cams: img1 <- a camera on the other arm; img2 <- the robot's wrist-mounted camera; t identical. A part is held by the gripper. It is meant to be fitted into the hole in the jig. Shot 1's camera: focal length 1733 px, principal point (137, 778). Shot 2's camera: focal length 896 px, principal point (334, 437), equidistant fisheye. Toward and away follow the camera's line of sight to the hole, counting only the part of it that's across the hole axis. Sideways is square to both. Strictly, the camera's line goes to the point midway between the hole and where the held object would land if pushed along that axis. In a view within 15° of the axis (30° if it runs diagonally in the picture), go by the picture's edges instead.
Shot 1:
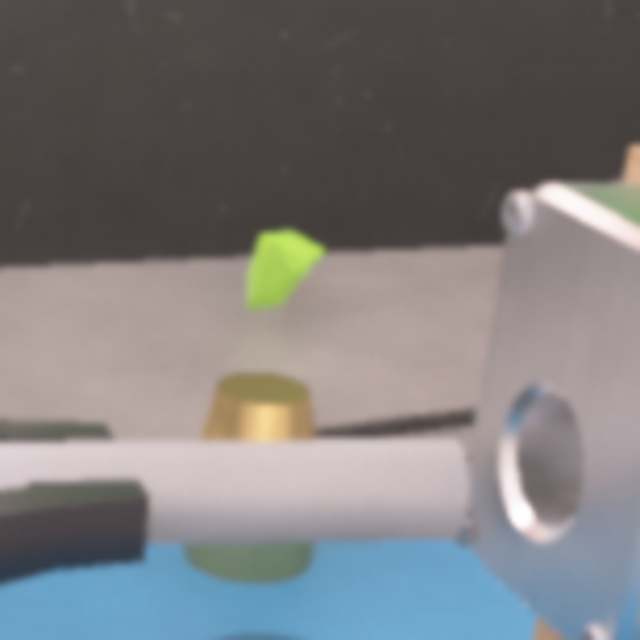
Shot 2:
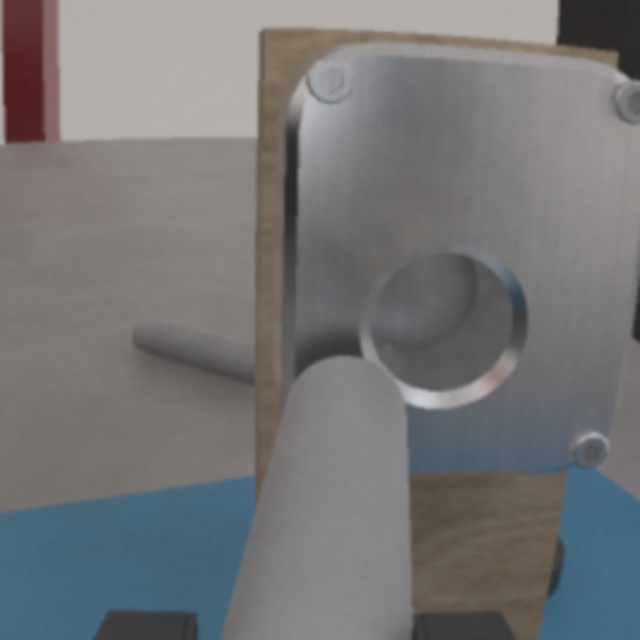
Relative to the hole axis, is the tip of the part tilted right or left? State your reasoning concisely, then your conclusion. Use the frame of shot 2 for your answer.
Tip at (345, 412)
30 mm back along its center line: (332, 519)
If it were straight, that would be at (381, 519)
The difference has a component of 41.9 px left
At about 9.12 px/mm, that's 41.9 / 9.12 = 4.6 mm
Its tail end leans asin(4.6 / 30) = 9° that way, so its tip points right
Answer: right
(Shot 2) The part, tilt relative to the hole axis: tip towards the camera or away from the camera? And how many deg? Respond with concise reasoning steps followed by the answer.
Tip at (345, 412)
30 mm back along its center line: (332, 519)
If it were straight, that would be at (381, 519)
The difference has a component of 19.9 px towards the camera
At about 7.94 px/mm, that's 19.9 / 7.94 = 2.5 mm
Its tail end leans asin(2.5 / 30) = 5° that way, so its tip points away from the camera
Answer: away, 5°
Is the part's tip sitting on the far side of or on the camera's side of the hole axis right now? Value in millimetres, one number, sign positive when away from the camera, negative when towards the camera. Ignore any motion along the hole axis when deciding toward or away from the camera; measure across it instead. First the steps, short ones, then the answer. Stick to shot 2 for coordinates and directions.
Shot 2: tip at (345, 412), hole at (446, 327)
Shot 1: tip at (451, 489), hole at (540, 463)
Let g be the gap along the axis, d the offset away from shot 2's camera, and s the offset to the right in shot 2
s ≈ -18.2 mm
In shot 2 it looks 0.9 mm out along the axis: 0.38 g + 0.91 d + 0.17 s = 0.9
In shot 1 it looks 14.8 mm out along the axis: 0.86 g - 0.04 d - 0.52 s = 14.8
Solving: g = 6.3 mm, d = 1.8 mm
Answer: 1.8
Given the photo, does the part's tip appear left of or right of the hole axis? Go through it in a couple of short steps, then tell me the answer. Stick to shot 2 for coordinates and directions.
Tip at (345, 412), hole at (446, 327)
Gap along the axis ≈ 6.4 mm
Pushed straight in, it lands at (340, 395)
Its miss has a component of 125.4 px left
Scale that way ≈ 6.91 px/mm
Offset = 125.4 / 6.91 = 18.1 mm
Answer: left
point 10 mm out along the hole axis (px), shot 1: (485, 467)
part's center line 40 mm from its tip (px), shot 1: (220, 492)
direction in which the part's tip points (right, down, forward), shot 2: [0.06, -0.41, 0.91]
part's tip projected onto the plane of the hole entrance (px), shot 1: (485, 486)
